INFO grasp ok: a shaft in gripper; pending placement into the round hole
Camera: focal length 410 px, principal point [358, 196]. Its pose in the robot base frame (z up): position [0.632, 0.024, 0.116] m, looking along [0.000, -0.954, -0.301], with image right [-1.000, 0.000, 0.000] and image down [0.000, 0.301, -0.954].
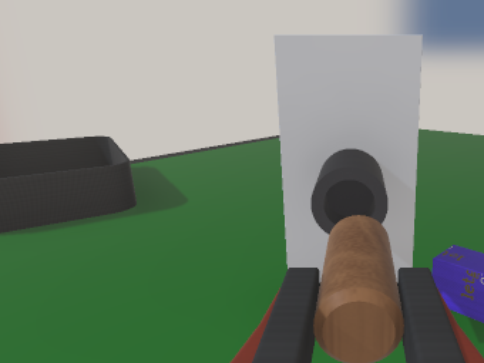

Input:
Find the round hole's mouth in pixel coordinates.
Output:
[349, 204]
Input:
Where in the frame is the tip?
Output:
[358, 241]
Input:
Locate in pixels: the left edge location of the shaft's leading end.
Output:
[334, 240]
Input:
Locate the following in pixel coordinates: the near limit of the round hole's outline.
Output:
[350, 179]
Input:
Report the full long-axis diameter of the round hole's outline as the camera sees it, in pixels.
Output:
52 px
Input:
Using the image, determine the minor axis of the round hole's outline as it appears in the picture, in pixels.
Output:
49 px
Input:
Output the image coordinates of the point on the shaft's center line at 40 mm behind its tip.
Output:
[358, 315]
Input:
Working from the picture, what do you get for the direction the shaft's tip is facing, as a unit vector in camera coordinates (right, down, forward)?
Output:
[0.00, -0.30, 0.95]
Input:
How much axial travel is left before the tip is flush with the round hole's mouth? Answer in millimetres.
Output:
26.8 mm
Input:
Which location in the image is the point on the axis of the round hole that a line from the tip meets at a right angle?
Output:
[347, 232]
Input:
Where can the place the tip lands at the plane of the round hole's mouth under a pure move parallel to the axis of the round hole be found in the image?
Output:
[358, 212]
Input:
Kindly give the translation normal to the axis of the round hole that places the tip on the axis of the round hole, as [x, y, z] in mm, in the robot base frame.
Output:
[3.4, 0.0, 3.0]
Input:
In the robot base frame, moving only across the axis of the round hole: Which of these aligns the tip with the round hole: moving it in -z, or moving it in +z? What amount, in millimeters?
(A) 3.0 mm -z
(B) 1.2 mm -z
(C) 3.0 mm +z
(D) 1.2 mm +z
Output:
C
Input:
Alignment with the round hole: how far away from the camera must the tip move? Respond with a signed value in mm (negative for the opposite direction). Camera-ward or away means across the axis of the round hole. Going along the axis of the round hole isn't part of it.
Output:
-2.9
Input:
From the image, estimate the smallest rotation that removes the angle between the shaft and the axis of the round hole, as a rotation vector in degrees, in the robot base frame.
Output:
[0, 0, 0]
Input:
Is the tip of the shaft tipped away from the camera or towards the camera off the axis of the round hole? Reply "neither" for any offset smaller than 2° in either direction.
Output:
neither
